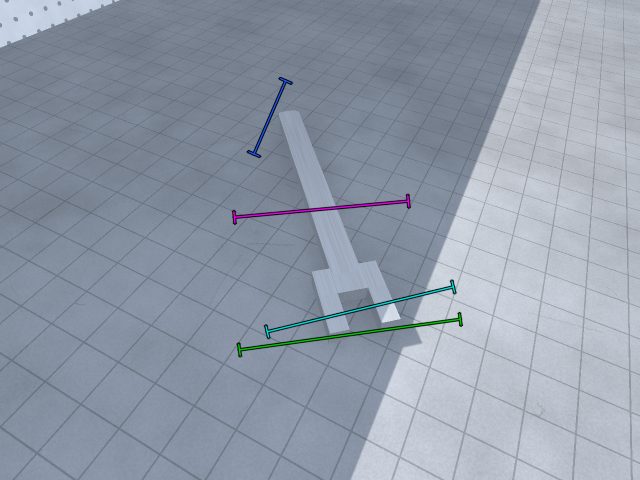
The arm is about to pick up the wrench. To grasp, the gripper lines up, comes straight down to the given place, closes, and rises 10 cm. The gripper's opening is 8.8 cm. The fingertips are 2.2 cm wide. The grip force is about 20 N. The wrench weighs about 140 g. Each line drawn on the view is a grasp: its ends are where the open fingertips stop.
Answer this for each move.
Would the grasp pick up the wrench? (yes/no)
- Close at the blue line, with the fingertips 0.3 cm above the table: no
